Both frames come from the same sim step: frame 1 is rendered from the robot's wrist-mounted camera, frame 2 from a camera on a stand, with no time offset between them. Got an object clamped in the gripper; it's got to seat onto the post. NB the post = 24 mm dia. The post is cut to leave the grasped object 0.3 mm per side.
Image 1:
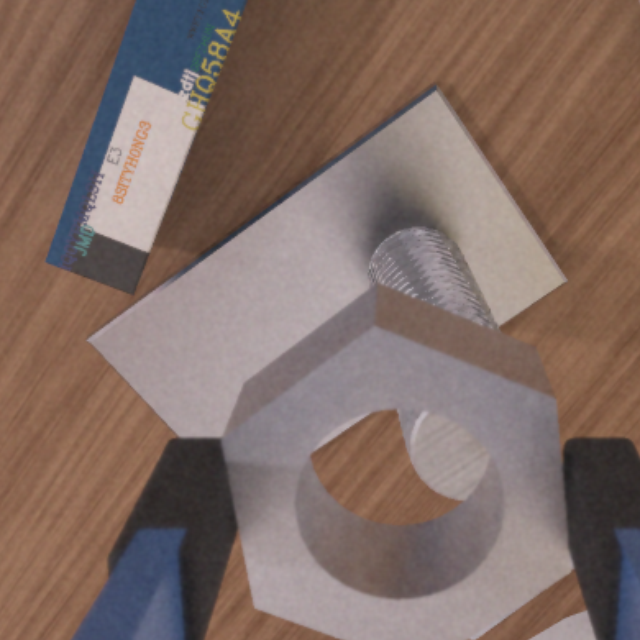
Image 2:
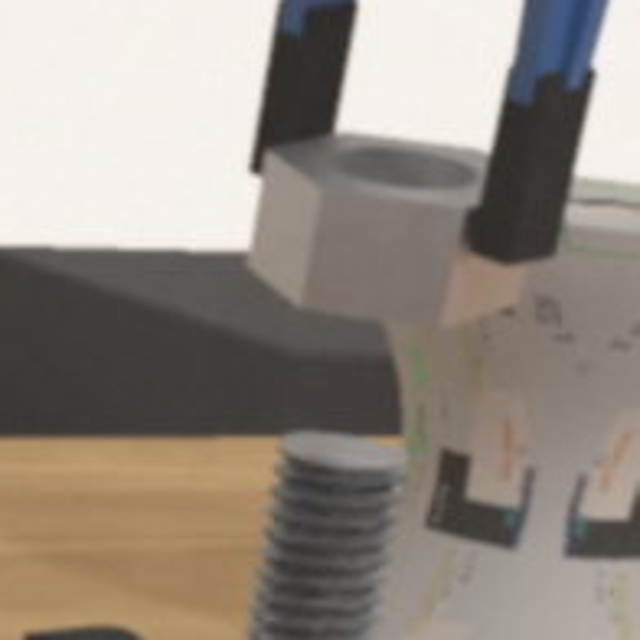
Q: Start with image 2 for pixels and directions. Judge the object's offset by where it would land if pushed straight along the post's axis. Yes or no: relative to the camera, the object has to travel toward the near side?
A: No
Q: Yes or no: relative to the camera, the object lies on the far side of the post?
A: No
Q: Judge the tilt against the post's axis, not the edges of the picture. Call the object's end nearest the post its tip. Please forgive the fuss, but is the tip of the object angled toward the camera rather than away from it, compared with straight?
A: No
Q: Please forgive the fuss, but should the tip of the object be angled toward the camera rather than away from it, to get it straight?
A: Yes
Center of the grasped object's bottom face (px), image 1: (399, 442)
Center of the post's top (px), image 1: (477, 445)
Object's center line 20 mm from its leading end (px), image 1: (399, 505)
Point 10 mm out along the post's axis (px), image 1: (488, 474)
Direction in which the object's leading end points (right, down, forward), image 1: [0.00, -0.35, 0.94]
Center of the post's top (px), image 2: (343, 447)
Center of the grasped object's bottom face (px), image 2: (379, 286)
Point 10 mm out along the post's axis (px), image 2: (353, 393)
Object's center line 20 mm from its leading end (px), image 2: (402, 170)
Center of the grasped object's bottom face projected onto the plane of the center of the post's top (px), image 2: (343, 475)
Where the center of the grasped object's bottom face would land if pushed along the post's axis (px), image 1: (377, 344)
